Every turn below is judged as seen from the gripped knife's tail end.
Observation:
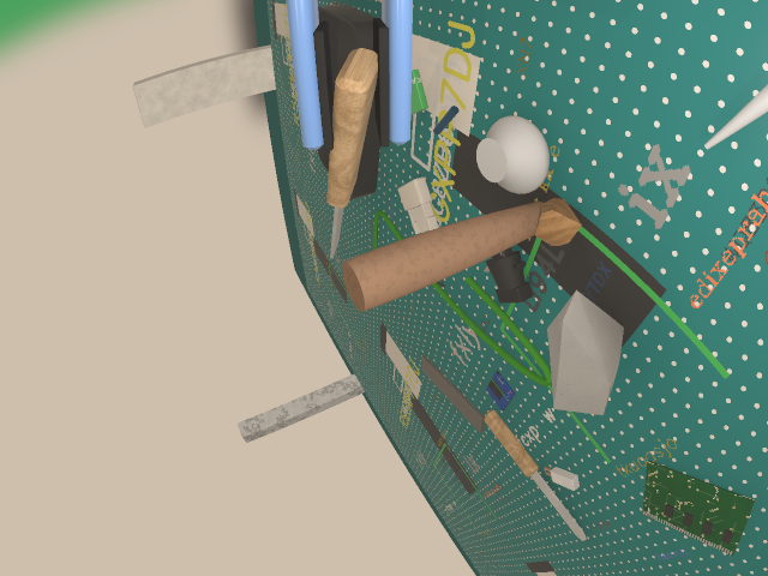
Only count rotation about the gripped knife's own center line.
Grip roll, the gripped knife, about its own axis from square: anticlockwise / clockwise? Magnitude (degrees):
Clockwise, 20 deg
